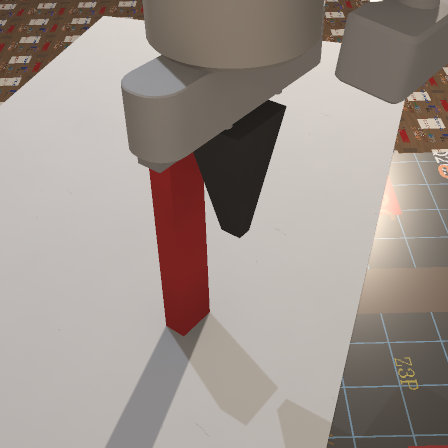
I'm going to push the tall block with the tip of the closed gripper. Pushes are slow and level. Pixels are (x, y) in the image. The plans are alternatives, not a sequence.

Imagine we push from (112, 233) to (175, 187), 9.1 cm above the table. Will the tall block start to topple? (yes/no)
yes

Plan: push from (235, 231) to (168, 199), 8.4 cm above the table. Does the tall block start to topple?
Yes.
